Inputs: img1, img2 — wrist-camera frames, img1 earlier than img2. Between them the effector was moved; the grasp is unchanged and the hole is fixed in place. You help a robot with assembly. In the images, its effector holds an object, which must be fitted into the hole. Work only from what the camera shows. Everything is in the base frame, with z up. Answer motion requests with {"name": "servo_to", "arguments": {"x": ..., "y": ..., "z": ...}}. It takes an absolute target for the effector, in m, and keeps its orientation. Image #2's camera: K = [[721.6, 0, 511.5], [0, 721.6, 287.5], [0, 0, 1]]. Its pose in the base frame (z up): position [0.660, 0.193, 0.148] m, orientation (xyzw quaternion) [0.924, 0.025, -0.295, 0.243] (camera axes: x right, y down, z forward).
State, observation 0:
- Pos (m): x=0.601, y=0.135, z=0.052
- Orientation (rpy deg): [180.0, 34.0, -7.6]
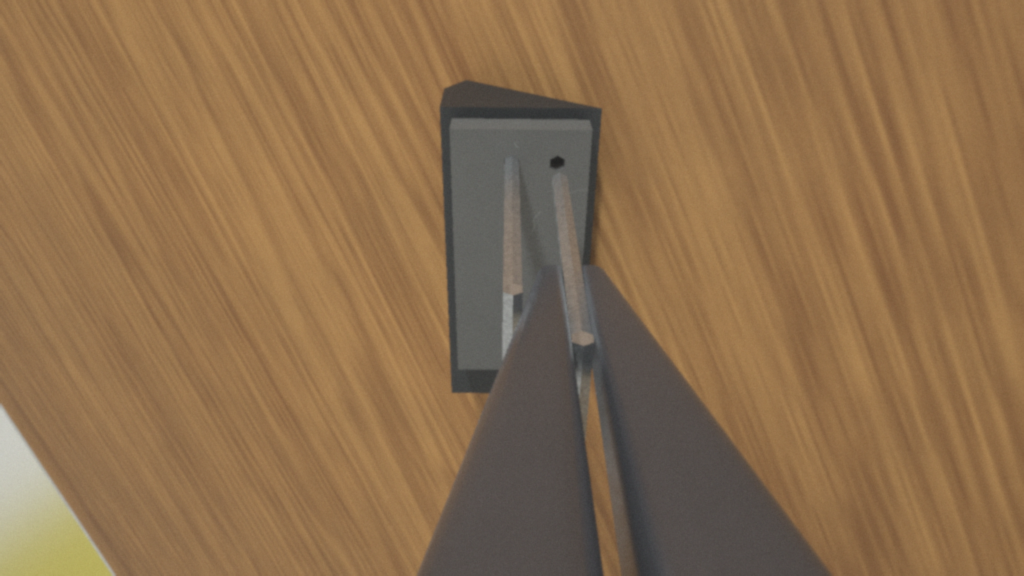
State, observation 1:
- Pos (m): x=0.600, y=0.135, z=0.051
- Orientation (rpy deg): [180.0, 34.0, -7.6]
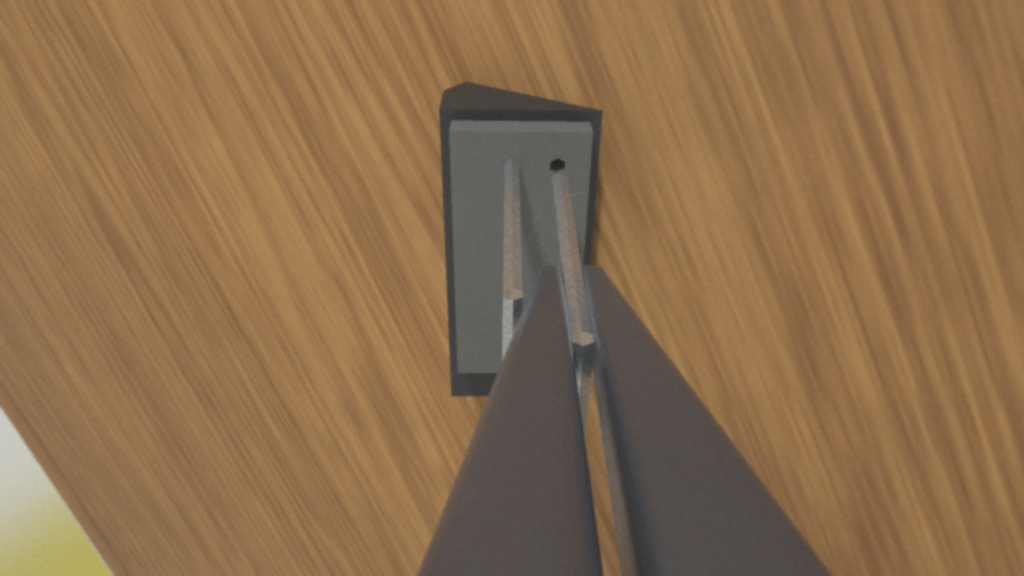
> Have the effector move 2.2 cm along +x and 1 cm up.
{"name": "servo_to", "arguments": {"x": 0.622, "y": 0.135, "z": 0.061}}
